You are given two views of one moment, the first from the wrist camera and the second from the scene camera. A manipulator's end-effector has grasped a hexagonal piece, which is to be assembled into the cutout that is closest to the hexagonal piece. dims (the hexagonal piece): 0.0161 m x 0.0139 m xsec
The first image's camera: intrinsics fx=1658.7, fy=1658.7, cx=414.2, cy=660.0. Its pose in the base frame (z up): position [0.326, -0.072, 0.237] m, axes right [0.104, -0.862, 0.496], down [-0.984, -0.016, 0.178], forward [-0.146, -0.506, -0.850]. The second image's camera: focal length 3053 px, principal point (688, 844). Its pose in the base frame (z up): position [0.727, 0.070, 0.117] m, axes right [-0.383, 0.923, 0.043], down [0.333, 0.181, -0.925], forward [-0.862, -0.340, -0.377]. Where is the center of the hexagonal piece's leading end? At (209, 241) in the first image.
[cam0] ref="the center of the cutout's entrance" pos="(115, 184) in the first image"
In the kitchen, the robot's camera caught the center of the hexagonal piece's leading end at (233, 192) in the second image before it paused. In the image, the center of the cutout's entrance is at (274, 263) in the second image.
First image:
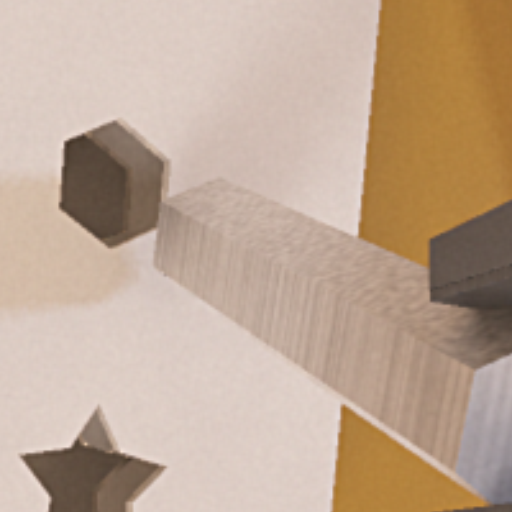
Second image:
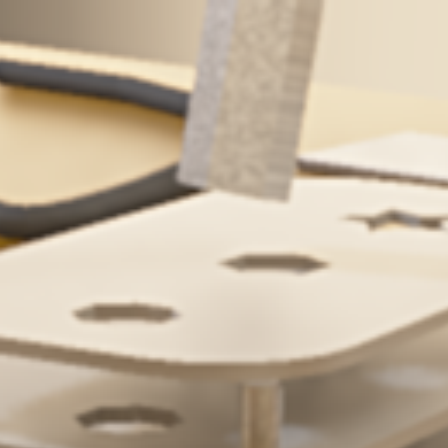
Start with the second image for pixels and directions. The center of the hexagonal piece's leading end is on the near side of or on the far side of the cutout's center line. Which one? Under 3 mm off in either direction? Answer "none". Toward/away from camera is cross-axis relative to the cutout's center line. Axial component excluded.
Far side

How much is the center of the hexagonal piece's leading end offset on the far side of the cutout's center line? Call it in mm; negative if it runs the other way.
10.3

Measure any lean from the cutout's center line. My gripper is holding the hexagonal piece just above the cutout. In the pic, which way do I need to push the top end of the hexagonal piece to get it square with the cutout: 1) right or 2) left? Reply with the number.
2

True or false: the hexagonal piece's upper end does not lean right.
false

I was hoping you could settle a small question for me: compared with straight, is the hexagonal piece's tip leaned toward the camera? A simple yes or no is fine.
Yes

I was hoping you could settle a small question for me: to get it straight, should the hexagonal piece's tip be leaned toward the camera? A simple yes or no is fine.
No
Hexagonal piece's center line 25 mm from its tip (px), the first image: (270, 275)
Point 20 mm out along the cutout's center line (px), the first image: (174, 172)
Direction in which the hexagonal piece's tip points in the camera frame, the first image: [-0.38, -0.37, 0.85]
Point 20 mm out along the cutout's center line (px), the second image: (273, 119)
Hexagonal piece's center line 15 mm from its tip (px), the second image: (251, 86)
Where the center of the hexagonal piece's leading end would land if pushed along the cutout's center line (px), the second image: (234, 248)
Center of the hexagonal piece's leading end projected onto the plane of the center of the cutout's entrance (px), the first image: (185, 243)

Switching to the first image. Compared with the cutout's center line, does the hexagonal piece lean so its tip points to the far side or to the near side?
Far side

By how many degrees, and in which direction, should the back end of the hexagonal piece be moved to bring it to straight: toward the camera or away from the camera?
8°, away from the camera

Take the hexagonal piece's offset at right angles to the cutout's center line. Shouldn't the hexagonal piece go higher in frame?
Yes
